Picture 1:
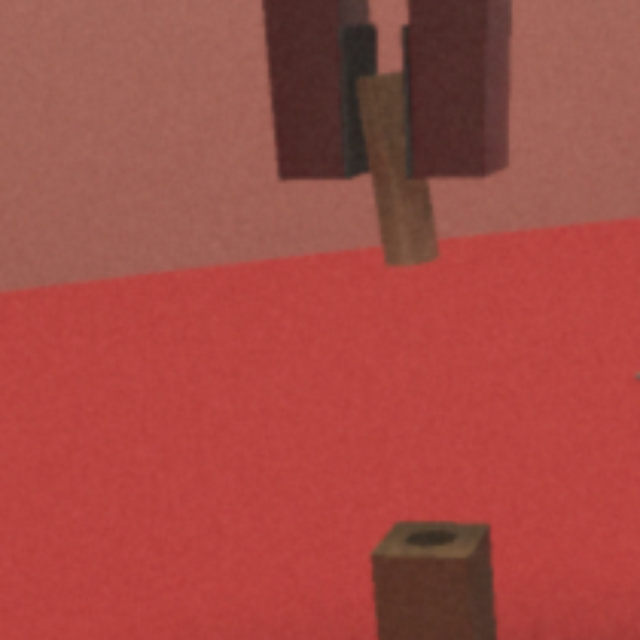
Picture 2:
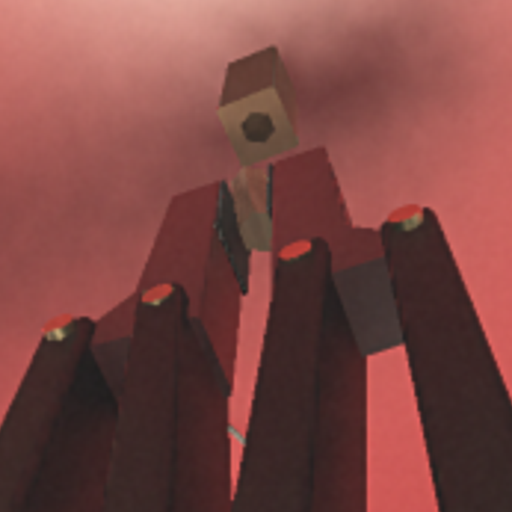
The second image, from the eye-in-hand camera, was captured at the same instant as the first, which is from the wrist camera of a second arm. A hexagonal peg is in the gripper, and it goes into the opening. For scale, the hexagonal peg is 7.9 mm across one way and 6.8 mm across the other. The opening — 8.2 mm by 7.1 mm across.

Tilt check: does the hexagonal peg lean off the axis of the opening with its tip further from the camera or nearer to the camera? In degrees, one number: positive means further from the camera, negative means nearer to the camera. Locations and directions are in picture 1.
-1.6
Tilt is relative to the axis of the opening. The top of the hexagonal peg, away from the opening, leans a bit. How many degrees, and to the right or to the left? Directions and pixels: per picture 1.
6.4° to the left
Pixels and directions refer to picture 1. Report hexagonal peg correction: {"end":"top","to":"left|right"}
{"end":"top","to":"right"}
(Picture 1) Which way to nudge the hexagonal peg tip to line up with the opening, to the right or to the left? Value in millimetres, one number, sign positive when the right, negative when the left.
0.3
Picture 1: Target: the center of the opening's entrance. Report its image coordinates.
(431, 538)
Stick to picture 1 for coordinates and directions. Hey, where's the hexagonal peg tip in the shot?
(413, 262)
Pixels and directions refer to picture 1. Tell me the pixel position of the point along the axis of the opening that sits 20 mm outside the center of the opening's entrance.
(422, 404)
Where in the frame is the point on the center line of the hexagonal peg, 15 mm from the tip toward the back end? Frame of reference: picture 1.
(396, 155)
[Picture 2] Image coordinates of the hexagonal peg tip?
(250, 184)
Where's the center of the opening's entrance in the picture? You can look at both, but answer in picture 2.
(258, 127)
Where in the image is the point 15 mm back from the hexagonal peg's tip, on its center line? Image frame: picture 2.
(256, 210)
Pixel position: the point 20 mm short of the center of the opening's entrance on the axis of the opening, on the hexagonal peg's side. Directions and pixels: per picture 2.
(255, 155)
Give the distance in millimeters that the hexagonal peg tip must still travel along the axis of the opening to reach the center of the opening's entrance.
40.5 mm
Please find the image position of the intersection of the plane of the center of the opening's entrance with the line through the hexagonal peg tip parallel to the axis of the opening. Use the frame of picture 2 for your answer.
(256, 123)
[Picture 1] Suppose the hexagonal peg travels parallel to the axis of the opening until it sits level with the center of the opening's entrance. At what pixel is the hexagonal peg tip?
(429, 540)
